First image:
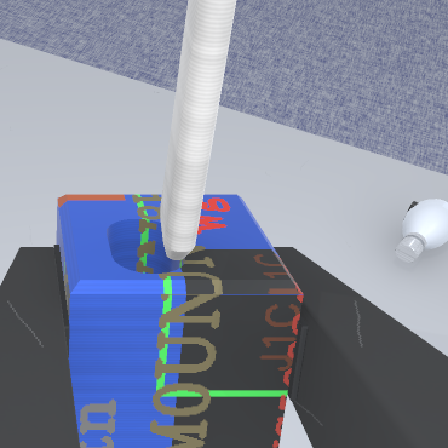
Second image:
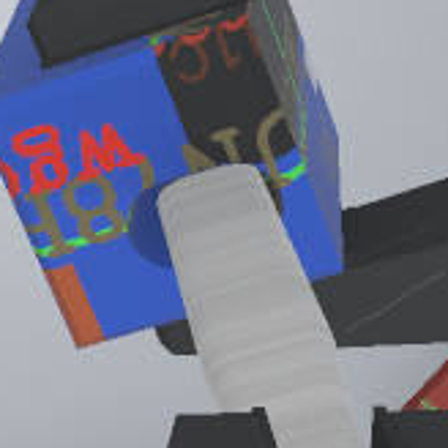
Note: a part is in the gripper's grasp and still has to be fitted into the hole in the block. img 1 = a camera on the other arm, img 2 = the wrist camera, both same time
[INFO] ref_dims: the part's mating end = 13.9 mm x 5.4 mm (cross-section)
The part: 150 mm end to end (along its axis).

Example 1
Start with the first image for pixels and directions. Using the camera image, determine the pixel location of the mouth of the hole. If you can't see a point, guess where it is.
[144, 244]
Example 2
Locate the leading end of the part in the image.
[174, 245]
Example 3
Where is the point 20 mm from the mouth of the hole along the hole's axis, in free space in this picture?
[152, 140]
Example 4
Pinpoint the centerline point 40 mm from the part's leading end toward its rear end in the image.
[206, 34]
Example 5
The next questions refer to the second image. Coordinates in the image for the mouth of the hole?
[204, 216]
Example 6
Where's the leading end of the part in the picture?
[206, 182]
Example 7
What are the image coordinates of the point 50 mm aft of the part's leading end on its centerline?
[262, 340]
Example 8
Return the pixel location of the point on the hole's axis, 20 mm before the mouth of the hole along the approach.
[195, 284]
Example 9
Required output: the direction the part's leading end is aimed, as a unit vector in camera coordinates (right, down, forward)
[0.01, -0.34, 0.94]
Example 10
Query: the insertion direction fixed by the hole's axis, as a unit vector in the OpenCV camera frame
[0.17, -0.41, 0.90]
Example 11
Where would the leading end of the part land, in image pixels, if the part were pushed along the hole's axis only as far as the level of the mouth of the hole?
[206, 180]
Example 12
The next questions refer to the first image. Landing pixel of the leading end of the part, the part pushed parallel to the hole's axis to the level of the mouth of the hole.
[173, 250]
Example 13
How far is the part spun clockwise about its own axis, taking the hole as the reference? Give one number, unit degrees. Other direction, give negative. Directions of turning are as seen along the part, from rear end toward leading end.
5
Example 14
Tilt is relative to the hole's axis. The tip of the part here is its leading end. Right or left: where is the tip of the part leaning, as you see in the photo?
left
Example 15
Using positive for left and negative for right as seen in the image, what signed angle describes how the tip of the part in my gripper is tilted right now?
3°
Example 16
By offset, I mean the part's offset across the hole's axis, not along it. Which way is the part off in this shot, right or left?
It's off to the right.
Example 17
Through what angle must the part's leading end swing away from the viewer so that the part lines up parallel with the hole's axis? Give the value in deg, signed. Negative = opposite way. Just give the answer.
-10
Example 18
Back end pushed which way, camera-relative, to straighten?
Away from the camera.
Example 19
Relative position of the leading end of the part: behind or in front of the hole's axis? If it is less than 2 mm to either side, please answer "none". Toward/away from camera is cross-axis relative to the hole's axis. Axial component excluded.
none
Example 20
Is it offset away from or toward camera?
Toward
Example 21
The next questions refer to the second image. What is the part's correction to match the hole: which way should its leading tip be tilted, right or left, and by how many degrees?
Right, 9 degrees
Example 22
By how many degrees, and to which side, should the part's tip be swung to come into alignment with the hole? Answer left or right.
9 degrees, right
